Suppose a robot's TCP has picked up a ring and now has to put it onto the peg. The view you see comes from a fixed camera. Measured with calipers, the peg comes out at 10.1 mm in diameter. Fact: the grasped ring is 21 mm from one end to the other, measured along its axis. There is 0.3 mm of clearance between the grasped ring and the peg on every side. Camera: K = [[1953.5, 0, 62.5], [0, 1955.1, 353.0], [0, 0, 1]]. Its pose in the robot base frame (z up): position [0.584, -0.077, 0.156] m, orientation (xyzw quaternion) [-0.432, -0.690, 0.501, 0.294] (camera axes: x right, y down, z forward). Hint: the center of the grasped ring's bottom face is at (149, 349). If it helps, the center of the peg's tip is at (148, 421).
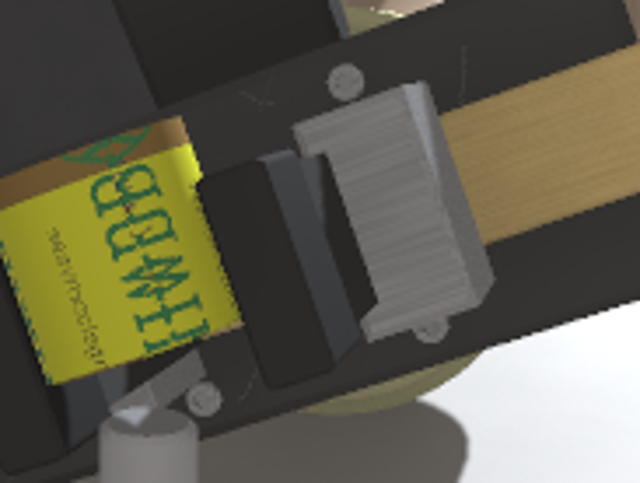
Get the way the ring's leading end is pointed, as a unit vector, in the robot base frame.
[0.09, 0.40, -0.91]
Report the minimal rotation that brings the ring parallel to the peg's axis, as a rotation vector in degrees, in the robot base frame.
[-23, 5, 0]
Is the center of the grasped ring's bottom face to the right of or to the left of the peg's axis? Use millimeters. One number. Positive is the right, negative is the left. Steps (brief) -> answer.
Leading end at (149, 349), peg at (148, 421)
Gap along the axis ≈ 7.5 mm
Pushed straight on, it lands at (150, 418)
Its miss has a component of 2.1 px to the right
Scale that way ≈ 9.73 px/mm
Offset = 2.1 / 9.73 = 0.2 mm
Answer: 0.2
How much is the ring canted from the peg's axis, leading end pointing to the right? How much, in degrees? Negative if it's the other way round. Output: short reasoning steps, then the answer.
Leading end at (149, 349)
20 mm back along its center line: (83, 163)
If it were straight, that would be at (146, 157)
The difference has a component of 64.6 px to the left
At about 10.0 px/mm, that's 64.6 / 10.0 = 6.5 mm
Its rear end leans asin(6.5 / 20) = 19° that way, so its leading end points to the right
Answer: 19
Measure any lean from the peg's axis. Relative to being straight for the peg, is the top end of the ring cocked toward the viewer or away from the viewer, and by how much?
Away from the viewer, 15°
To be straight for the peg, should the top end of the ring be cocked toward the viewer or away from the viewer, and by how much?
Toward the viewer, 15°
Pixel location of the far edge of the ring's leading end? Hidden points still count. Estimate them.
(157, 339)
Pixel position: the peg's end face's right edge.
(189, 421)
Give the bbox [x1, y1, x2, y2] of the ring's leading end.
[49, 313, 250, 385]
